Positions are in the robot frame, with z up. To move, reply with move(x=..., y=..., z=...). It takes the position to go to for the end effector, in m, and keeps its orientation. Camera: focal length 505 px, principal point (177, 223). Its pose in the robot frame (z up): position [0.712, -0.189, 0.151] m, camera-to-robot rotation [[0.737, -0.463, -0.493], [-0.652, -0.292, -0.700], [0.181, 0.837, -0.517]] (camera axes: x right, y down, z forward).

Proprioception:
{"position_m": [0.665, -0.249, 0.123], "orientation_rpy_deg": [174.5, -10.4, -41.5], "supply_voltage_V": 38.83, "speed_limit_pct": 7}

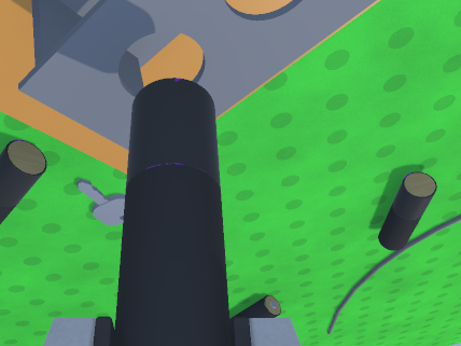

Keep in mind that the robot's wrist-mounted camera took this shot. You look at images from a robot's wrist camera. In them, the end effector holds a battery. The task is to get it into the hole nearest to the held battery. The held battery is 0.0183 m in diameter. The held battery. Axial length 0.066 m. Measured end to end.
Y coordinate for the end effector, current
-0.249
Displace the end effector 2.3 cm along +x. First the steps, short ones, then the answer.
Now at [0.665, -0.249, 0.123]
Move by [0.023, 0.000, 0.000]
x: 0.665 + 0.023 = 0.688
y: -0.249 + 0.000 = -0.249
z: 0.123 + 0.000 = 0.123
Answer: move(x=0.688, y=-0.249, z=0.123)
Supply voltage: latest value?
38.83 V
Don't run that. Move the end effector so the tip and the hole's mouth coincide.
move(x=0.664, y=-0.250, z=0.108)
